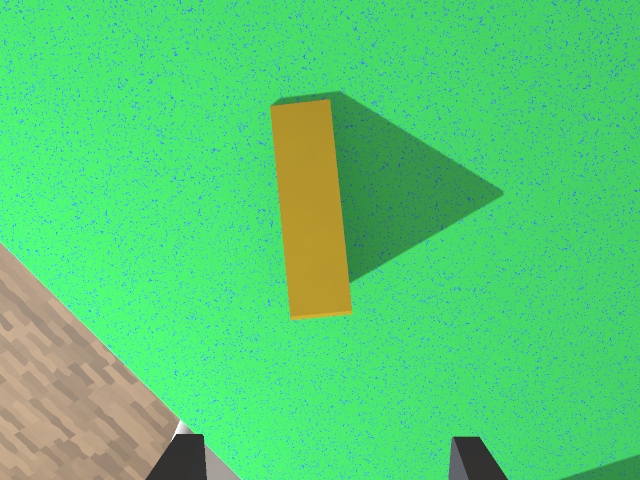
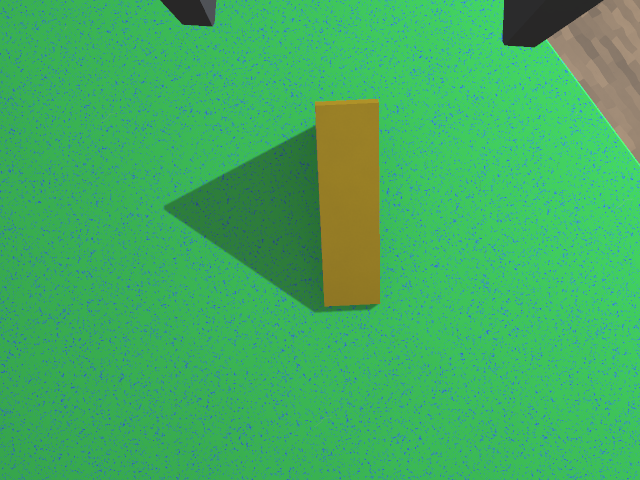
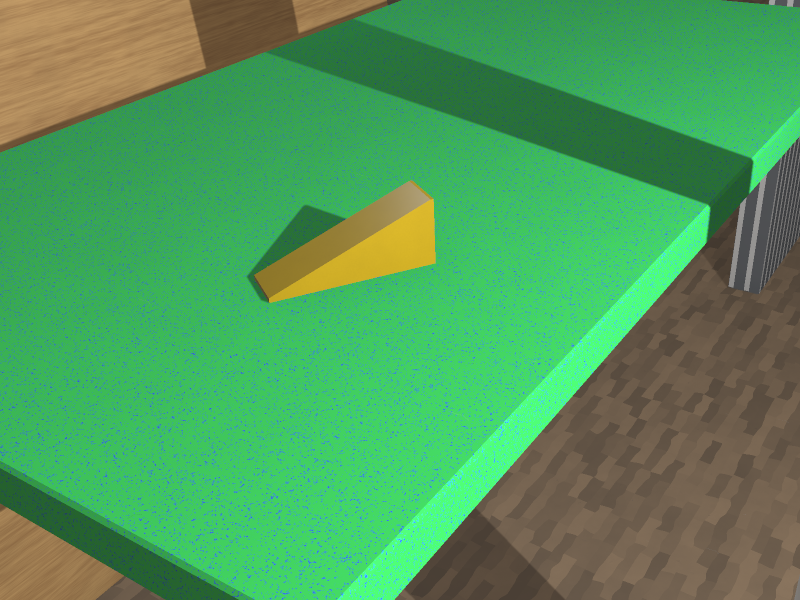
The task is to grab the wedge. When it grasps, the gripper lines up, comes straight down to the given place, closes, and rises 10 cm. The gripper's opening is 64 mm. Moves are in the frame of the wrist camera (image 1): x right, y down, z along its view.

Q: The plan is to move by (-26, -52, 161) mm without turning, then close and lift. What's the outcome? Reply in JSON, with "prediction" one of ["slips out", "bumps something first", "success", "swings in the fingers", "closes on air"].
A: {"prediction": "bumps something first"}
